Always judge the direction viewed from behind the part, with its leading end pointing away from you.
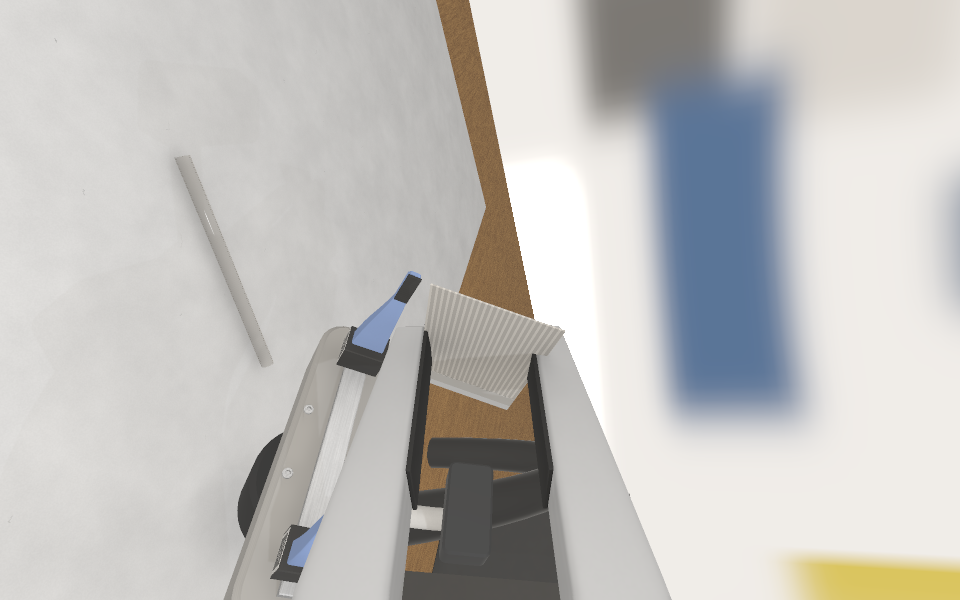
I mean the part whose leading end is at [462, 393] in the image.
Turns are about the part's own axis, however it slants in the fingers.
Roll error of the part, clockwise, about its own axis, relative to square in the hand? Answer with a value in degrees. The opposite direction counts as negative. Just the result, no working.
18
